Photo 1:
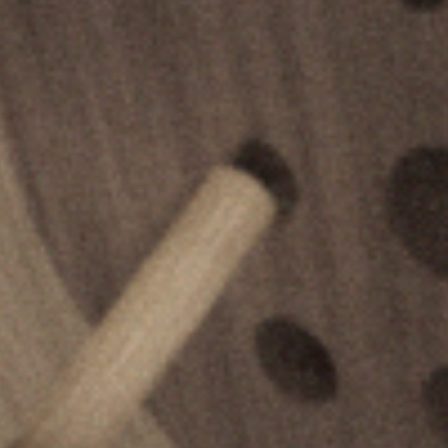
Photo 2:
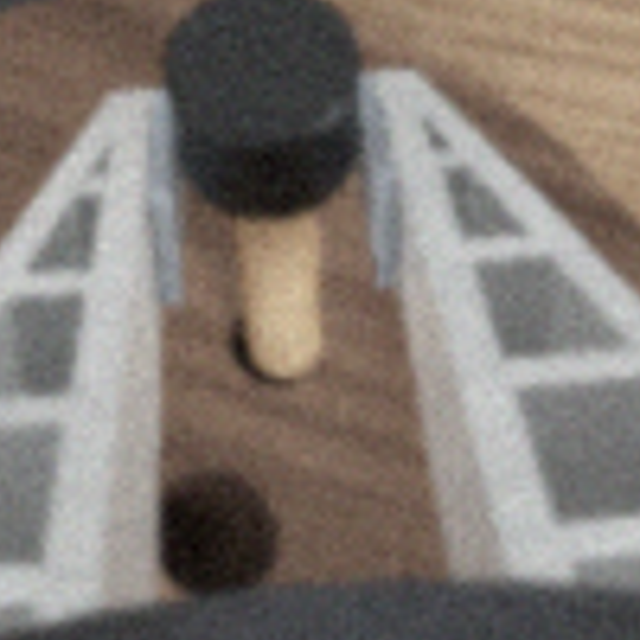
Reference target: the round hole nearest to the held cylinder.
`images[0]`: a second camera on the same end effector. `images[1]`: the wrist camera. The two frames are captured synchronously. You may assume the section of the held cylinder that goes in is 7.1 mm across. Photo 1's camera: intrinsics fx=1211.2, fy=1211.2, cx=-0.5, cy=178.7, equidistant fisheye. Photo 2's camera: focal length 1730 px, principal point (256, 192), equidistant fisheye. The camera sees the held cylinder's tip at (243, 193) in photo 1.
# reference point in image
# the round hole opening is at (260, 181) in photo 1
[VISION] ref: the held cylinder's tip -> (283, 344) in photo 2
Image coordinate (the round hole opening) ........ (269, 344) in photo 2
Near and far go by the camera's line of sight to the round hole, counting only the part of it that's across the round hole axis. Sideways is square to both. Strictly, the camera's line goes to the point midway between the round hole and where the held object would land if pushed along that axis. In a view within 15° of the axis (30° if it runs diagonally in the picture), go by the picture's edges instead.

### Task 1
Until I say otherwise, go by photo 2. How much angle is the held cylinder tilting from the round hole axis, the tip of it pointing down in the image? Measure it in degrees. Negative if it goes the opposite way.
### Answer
7
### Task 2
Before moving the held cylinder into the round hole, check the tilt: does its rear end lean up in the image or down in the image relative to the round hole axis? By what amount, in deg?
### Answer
7 deg up
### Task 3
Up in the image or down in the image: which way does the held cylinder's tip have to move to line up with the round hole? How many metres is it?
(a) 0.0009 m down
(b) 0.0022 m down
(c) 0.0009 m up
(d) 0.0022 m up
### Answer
c
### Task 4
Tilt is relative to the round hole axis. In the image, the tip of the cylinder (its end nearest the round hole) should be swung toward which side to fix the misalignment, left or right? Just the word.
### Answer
left
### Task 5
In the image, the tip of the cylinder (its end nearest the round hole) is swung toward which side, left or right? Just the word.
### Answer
right
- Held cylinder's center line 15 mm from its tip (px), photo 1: (153, 318)
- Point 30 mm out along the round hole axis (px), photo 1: (34, 345)
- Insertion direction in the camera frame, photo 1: [0.73, -0.44, 0.52]
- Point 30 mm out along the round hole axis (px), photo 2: (375, 248)
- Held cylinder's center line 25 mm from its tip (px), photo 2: (274, 228)
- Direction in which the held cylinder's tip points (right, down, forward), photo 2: [0.05, 0.48, 0.87]
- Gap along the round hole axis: 0.0034 m
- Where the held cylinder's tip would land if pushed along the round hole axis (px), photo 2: (273, 353)
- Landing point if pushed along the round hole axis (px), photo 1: (265, 176)
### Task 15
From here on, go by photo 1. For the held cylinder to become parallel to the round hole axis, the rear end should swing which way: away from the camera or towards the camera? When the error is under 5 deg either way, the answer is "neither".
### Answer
Towards
